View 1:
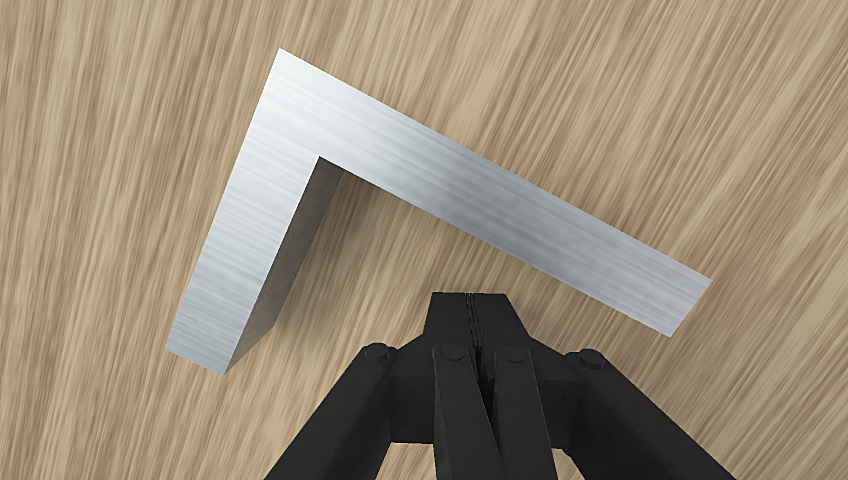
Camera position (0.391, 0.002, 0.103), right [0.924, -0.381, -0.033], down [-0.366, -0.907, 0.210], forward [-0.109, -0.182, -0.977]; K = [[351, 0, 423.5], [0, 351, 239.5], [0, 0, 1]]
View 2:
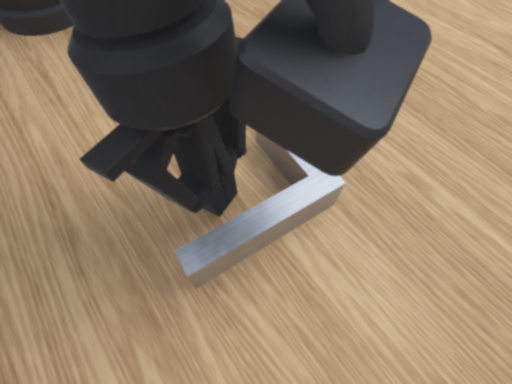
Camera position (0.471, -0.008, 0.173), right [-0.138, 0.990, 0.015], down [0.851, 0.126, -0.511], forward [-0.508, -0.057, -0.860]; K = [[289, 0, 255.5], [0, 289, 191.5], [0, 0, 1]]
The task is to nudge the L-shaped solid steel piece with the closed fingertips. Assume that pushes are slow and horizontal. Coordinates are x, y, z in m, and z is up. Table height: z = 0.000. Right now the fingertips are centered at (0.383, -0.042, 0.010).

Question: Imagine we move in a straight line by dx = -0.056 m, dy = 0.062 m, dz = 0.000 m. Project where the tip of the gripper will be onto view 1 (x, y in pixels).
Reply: (194, 194)

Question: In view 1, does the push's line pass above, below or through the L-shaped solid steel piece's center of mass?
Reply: Below it

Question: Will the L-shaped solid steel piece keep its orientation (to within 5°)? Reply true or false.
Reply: false
